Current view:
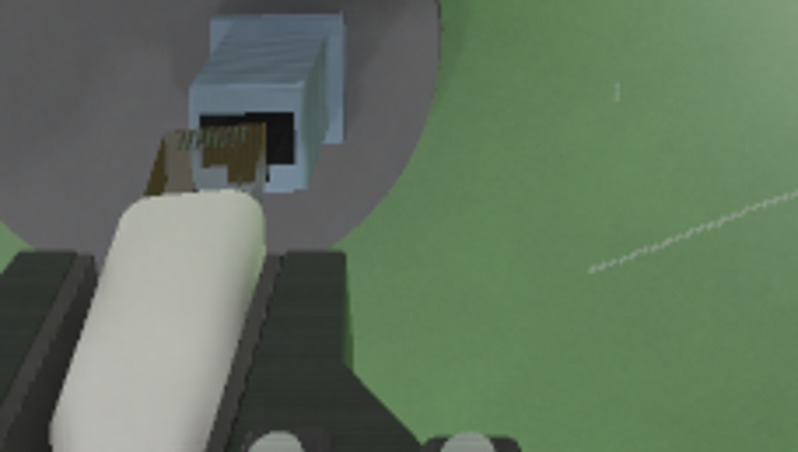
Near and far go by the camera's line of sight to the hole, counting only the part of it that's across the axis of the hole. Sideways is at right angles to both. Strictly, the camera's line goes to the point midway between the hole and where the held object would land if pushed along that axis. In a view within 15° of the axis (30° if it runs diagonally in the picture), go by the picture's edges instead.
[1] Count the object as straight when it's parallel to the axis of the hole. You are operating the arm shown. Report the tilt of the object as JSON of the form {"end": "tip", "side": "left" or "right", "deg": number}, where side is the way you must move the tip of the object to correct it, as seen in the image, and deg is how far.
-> {"end": "tip", "side": "right", "deg": 10}

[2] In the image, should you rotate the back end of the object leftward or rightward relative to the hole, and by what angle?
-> Leftward, 10°

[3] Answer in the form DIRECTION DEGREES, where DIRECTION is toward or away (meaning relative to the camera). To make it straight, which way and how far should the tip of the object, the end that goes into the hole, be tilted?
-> away 6

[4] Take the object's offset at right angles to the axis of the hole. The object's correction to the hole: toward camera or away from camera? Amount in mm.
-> Away from camera, 0.7 mm.

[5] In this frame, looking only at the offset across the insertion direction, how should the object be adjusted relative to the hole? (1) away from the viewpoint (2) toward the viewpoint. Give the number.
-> 1

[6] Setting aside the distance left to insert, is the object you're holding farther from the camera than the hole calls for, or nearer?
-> Nearer

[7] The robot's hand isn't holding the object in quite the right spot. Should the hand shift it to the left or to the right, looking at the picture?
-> It should shift it to the right.

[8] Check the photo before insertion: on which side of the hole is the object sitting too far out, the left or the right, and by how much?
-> The left, 2.8 mm

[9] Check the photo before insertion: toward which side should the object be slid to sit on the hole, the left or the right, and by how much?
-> The right, 2.8 mm
